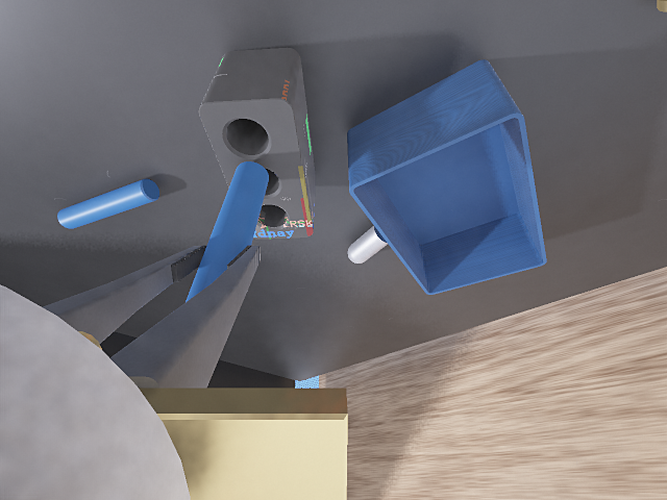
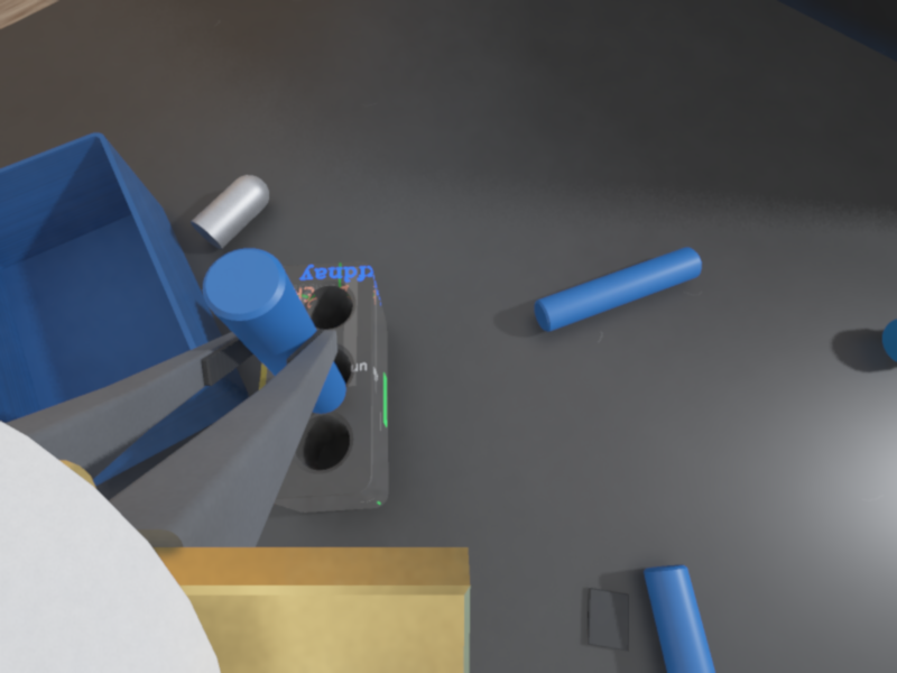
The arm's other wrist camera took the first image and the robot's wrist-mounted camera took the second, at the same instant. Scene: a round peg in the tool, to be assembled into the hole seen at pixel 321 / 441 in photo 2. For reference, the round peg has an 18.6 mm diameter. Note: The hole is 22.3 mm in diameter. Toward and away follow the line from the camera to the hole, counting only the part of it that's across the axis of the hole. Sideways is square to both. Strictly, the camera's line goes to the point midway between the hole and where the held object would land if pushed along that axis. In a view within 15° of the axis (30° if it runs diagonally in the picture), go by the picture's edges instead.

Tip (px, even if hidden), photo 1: (252, 174)
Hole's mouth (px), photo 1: (247, 139)
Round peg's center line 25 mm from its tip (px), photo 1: (243, 203)
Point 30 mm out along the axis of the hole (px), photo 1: (237, 176)
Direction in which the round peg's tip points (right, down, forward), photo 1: [0.04, -0.77, 0.64]
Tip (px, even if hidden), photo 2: (323, 391)
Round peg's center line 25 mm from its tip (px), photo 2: (310, 373)
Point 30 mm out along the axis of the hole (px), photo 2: (301, 422)
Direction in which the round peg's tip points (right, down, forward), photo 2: [-0.04, 0.36, 0.93]
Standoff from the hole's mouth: 5.0 mm
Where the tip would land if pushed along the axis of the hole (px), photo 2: (325, 395)
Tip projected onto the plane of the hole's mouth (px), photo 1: (254, 168)

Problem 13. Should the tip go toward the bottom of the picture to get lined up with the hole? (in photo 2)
Yes

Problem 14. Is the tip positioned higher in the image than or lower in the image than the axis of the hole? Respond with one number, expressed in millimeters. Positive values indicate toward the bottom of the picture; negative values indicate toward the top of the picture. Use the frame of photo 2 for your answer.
-19.1

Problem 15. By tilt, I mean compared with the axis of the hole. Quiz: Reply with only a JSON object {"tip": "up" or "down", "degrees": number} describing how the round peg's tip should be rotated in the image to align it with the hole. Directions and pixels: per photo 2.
{"tip": "down", "degrees": 3}

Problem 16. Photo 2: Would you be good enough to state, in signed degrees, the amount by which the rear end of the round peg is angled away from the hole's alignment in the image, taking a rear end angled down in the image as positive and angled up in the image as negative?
+3°

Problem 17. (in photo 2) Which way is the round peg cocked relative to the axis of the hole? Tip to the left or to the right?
Left

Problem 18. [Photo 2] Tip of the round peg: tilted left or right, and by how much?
Left by 2°

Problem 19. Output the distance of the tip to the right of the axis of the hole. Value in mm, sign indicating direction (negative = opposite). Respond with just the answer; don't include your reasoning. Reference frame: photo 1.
7.2

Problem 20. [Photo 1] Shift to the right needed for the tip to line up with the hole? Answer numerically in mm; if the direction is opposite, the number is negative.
-7.2

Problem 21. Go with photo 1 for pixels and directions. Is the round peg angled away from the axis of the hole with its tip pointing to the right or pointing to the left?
Right

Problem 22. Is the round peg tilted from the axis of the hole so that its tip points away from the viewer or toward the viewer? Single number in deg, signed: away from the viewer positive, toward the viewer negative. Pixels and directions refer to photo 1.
1
